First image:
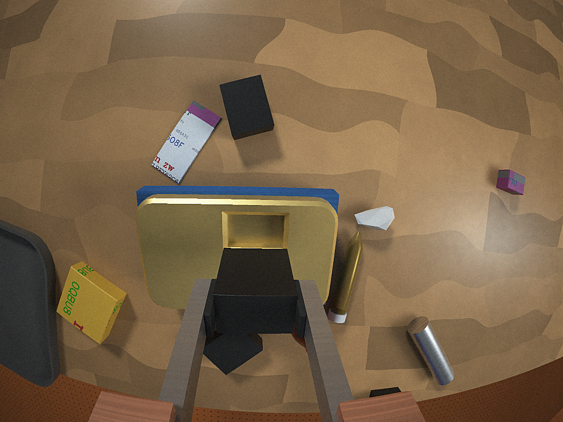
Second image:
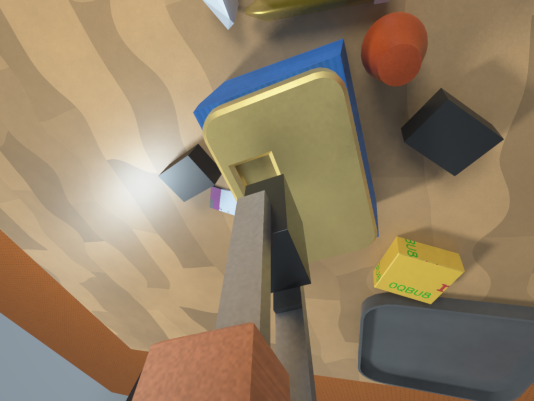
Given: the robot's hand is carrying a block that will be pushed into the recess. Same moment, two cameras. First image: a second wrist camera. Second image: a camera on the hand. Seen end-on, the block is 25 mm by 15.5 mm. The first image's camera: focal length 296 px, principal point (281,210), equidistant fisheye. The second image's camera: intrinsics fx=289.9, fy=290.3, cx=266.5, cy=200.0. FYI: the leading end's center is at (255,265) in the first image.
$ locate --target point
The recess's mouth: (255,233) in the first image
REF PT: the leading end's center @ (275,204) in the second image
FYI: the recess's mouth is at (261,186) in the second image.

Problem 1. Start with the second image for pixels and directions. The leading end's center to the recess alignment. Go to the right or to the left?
Left
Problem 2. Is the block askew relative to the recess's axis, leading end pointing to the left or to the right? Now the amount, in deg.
0°
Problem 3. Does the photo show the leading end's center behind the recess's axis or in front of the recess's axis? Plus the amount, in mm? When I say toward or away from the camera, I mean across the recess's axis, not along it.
2 mm in front
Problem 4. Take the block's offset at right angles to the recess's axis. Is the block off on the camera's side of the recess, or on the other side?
the camera's side
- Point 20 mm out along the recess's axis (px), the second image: (260,212)
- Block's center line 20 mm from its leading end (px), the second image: (276,237)
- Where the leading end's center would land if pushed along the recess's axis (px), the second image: (274,181)
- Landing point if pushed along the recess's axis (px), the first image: (255,246)
